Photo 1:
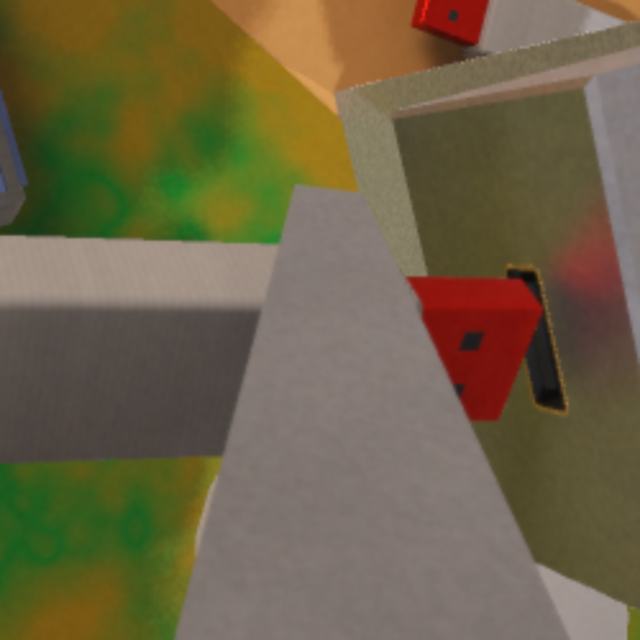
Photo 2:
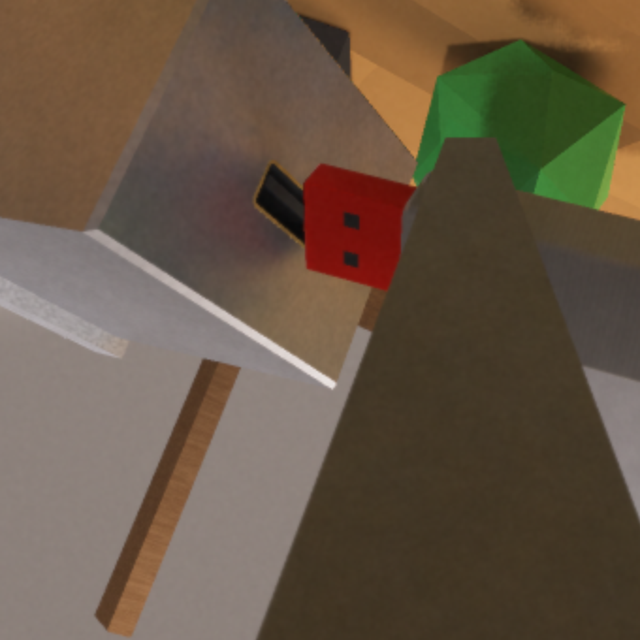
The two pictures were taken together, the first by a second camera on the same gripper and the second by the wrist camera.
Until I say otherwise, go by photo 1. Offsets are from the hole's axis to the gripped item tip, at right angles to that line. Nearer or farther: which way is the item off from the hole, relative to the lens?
Nearer
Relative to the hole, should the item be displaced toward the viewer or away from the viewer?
Away from the viewer
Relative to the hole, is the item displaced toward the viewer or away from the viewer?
Toward the viewer
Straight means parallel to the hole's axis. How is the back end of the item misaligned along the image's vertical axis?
Tilted up
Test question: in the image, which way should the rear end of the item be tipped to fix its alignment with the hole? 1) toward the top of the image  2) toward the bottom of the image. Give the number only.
2
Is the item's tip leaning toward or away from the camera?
It's leaning away from the camera.
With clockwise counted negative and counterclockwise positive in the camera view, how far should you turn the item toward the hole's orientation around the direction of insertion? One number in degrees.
+32°
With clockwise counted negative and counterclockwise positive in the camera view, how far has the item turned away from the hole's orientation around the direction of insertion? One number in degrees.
-32°
